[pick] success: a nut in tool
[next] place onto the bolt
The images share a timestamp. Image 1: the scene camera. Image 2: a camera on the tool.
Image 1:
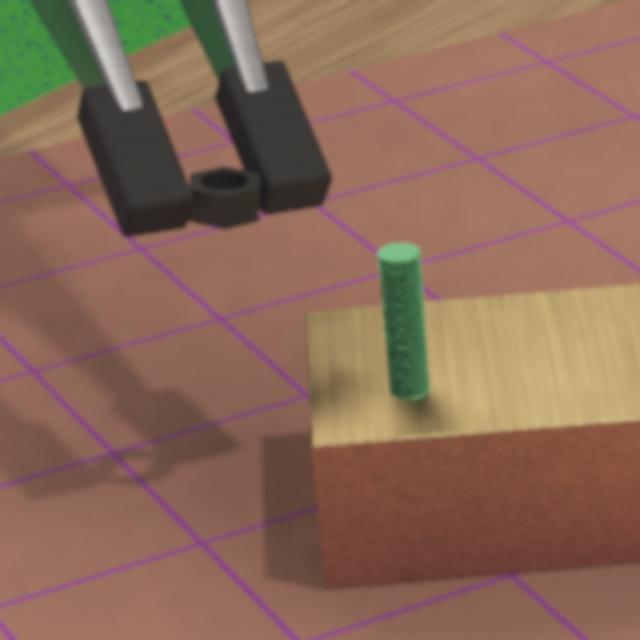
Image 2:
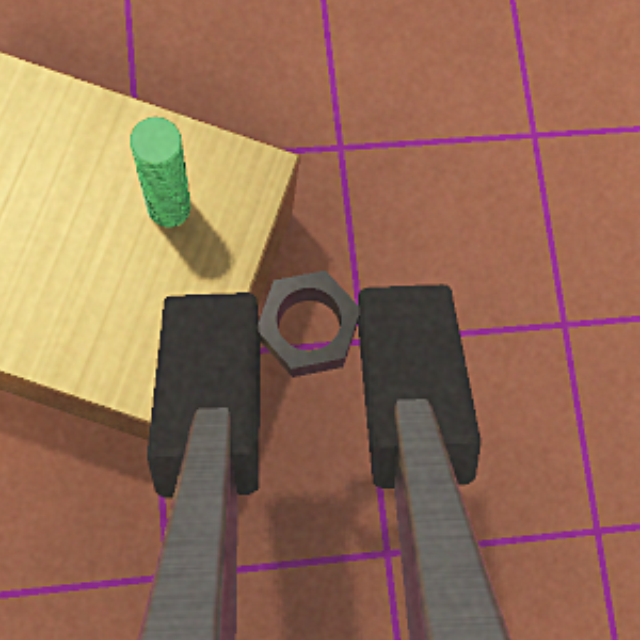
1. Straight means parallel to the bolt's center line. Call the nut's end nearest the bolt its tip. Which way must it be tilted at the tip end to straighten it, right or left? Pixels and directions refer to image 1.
right
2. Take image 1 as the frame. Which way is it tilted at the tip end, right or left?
left
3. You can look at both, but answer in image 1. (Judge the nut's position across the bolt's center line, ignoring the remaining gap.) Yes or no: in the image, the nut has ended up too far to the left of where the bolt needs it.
Yes
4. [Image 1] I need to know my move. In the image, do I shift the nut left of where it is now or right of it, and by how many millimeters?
Right of it, 23.2 mm
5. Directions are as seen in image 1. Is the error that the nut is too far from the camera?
Yes
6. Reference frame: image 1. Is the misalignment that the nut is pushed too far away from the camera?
Yes
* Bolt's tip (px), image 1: [398, 251]
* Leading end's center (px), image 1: [225, 215]
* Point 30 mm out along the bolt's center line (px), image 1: [382, 41]
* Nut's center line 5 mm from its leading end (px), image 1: [224, 181]
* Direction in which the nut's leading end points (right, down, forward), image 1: [-0.02, 0.86, 0.51]
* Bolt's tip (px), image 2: [155, 139]
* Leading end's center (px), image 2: [309, 330]
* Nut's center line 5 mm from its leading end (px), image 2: [308, 319]
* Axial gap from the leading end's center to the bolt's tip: 0.5 mm
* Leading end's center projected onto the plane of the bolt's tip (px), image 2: [308, 331]
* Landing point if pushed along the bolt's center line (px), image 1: [225, 218]
